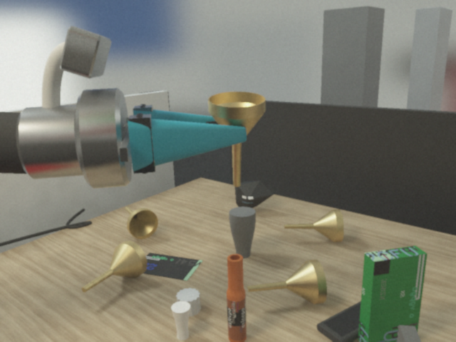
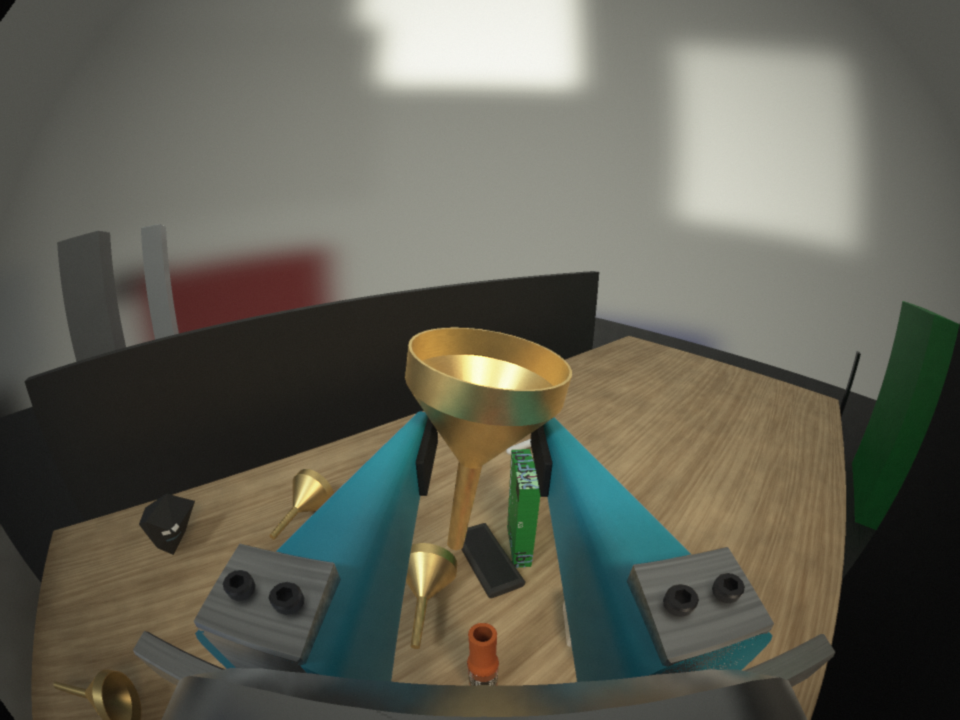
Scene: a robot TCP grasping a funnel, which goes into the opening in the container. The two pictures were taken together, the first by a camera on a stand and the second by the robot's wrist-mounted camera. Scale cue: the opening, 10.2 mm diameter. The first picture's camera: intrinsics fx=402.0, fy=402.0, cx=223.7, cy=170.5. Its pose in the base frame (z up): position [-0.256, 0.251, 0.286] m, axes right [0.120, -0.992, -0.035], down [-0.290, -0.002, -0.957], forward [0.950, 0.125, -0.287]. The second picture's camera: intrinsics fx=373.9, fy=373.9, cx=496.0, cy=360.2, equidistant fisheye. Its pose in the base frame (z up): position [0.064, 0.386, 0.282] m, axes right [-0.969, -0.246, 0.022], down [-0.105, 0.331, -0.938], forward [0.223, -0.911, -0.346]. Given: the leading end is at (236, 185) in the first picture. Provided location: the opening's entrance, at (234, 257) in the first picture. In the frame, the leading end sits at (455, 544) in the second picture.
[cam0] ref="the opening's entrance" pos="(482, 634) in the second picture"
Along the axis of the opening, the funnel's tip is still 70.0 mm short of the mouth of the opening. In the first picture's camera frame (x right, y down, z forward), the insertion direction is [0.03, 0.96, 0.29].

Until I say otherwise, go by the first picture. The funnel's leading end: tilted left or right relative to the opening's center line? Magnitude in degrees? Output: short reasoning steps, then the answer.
Leading end at (236, 185)
50 mm back along its center line: (236, 135)
If it were straight, that would be at (235, 133)
The difference has a component of 1.3 px right
At about 1.11 px/mm, that's 1.3 / 1.11 = 1.2 mm
Its rear end leans asin(1.2 / 50) = 1° that way, so its leading end points left
So: Left, 1 deg
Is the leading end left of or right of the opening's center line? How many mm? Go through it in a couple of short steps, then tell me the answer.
Leading end at (236, 185), opening at (234, 257)
Gap along the axis ≈ 70.0 mm
Pushed straight in, it lands at (238, 251)
Its miss has a component of 3.8 px right
Scale that way ≈ 1.02 px/mm
Offset = 3.8 / 1.02 = 3.7 mm
So: Right, 3.7 mm
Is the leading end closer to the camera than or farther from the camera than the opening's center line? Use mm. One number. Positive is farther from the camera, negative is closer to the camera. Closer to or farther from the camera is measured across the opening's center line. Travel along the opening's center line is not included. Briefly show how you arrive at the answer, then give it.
The first picture: leading end at (236, 185), opening at (234, 257)
The second picture: leading end at (455, 544), opening at (482, 634)
Let g be the gap along the axis, d the offset away from the first picture's camera, and s the offset to the right in the first picture
s ≈ 3.7 mm
In the first picture it looks 67.0 mm out along the axis: 0.88 g + 0.48 d = 67.0
In the second picture it looks -11.1 mm across the axis (right is positive): -0.98 d + 0.17 s = -11.1
Solving: g = 69.6 mm, d = 12.0 mm
So: 12.0
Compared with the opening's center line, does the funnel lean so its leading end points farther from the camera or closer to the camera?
Farther
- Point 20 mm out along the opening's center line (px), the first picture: (234, 238)
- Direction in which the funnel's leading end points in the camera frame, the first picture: [0.01, 0.90, 0.44]
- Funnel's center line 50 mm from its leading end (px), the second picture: (473, 447)
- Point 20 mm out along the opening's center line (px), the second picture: (482, 616)
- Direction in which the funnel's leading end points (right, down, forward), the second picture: [-0.18, 0.92, 0.34]
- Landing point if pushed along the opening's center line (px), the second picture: (461, 625)
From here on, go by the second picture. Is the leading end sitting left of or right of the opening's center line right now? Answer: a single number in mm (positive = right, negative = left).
-10.7
